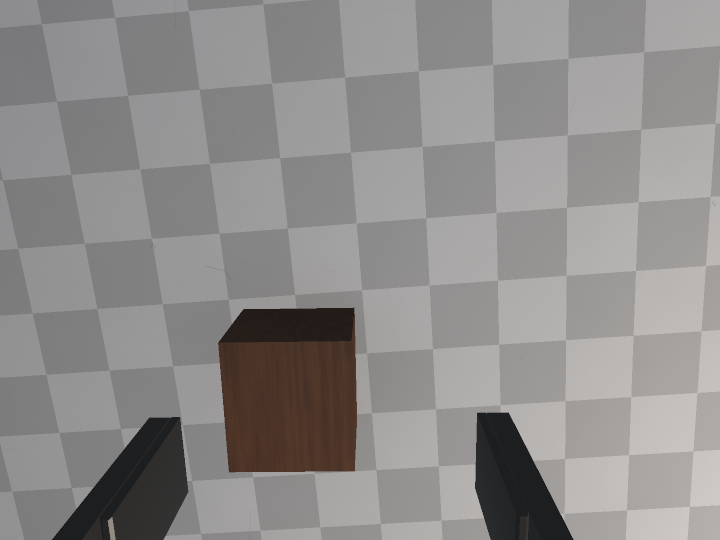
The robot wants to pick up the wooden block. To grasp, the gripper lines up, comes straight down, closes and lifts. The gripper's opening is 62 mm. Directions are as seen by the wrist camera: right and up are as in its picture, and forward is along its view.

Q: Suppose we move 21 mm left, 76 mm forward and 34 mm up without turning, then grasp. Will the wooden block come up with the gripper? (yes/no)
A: no

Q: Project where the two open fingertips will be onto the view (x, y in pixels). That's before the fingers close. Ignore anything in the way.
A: (194, 286) and (370, 283)
